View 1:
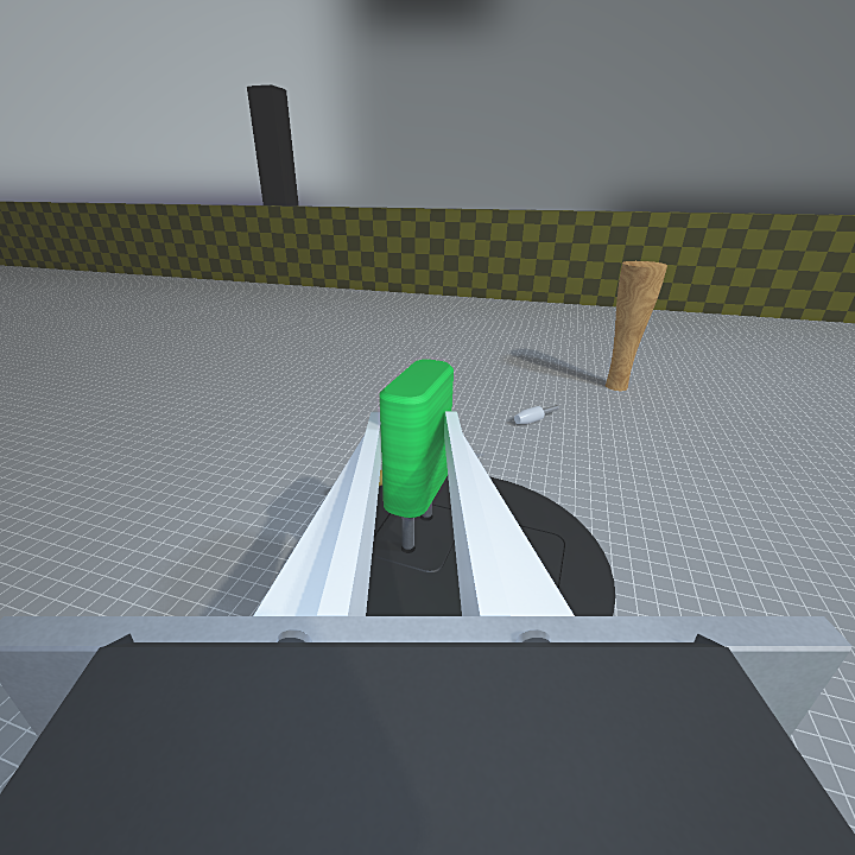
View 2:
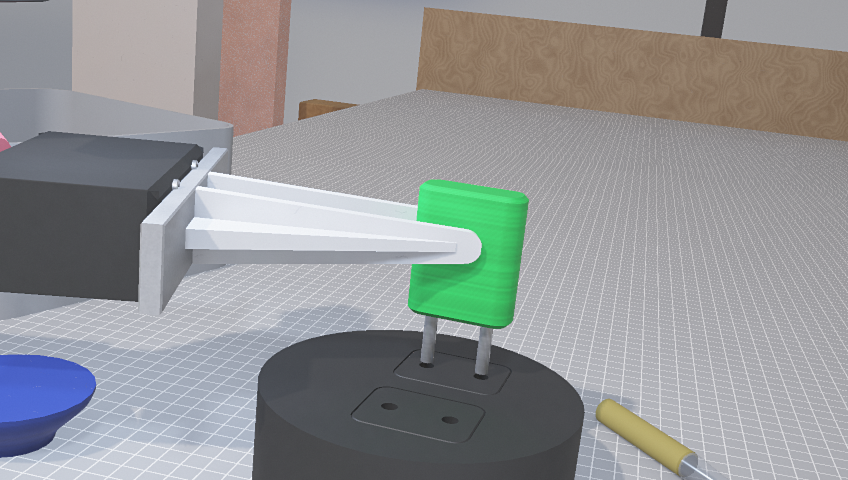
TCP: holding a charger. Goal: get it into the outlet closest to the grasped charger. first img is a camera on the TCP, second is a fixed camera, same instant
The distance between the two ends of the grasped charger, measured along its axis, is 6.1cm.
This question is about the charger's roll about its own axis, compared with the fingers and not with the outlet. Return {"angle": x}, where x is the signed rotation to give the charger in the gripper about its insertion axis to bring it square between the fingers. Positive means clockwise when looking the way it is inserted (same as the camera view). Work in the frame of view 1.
{"angle": -21}
